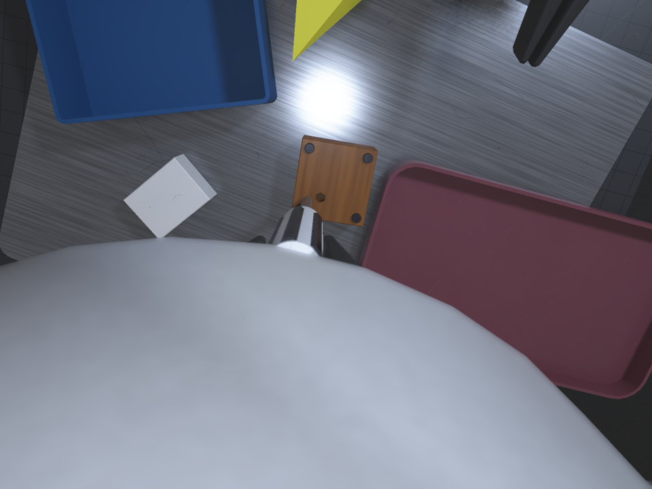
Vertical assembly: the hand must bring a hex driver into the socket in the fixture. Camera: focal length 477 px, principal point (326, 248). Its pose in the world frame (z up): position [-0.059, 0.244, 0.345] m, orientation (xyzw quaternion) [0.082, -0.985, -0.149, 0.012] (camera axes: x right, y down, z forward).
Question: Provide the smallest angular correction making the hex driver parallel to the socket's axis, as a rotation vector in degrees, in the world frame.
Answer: [-4, 0, 0]

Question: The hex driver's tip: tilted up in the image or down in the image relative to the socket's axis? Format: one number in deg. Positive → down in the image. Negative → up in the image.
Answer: 4

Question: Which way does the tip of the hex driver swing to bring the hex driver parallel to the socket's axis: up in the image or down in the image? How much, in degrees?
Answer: 4 deg up

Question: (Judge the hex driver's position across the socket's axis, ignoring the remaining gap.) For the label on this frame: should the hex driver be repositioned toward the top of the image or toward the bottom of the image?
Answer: Top

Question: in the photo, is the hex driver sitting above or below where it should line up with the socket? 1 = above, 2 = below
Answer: 2

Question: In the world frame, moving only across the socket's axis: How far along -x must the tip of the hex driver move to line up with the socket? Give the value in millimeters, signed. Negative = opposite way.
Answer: 7.8

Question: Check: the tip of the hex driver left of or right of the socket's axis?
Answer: Left

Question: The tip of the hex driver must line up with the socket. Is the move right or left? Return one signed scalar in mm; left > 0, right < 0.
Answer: -8.1

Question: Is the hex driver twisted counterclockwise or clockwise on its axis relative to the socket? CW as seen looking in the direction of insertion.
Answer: Counterclockwise

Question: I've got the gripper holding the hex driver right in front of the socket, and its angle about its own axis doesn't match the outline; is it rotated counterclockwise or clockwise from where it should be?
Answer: It's rotated 10° counterclockwise from where it should be.

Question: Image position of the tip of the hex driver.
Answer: (307, 200)

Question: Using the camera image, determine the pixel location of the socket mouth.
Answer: (320, 197)

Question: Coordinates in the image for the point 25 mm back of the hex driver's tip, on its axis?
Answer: (306, 206)

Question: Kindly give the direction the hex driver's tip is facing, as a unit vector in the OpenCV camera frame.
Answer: [-0.01, -0.24, 0.97]

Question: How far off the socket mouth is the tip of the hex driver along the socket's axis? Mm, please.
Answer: Can't tell exactly from nearly end-on: probably 0 to 19 mm. A look from the side would settle it.

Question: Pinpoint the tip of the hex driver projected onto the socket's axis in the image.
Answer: (320, 198)

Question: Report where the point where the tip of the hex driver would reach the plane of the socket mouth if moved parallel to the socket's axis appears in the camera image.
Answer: (307, 199)

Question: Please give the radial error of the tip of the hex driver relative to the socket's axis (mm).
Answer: 8.2

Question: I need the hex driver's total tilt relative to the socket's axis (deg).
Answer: 4
